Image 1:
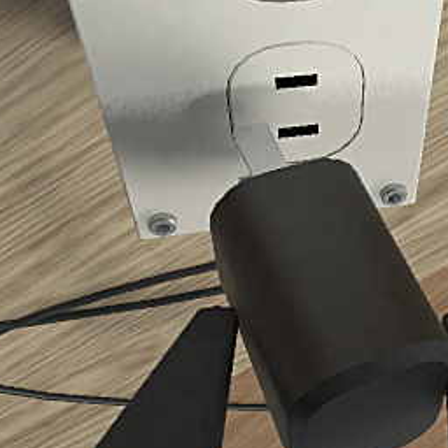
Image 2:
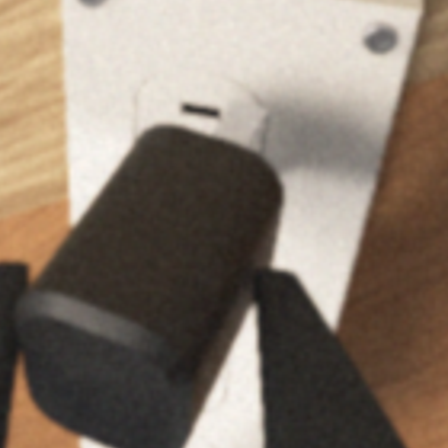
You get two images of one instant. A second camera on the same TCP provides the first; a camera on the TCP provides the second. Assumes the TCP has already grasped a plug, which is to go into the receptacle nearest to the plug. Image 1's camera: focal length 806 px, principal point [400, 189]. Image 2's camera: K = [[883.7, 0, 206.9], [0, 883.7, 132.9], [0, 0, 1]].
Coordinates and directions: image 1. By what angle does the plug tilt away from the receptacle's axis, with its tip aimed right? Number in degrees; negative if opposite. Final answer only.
-12
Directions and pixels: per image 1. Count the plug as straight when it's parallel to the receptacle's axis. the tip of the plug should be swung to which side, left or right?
right
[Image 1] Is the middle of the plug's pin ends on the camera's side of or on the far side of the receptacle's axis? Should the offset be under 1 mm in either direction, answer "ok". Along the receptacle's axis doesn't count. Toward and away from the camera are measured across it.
far side
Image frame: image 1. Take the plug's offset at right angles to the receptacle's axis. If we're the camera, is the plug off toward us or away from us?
away from us
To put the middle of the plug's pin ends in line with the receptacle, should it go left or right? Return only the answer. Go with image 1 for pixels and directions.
right
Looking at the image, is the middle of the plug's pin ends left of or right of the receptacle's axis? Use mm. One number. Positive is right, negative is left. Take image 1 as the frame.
-9.6
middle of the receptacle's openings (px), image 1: [297, 107]
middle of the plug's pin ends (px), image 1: [251, 151]
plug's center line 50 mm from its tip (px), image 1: [357, 381]
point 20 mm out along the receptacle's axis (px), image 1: [314, 190]
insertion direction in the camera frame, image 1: [-0.22, -0.76, 0.61]
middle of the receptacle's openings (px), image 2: [198, 136]
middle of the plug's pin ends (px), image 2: [247, 133]
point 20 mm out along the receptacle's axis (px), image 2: [176, 212]
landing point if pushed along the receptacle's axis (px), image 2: [250, 119]
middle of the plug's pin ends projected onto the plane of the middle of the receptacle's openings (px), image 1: [249, 136]
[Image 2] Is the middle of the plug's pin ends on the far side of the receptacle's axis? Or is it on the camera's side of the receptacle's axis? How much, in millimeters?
camera's side, 7.2 mm
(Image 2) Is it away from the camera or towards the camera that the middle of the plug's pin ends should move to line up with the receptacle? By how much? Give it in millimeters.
away, 7.2 mm
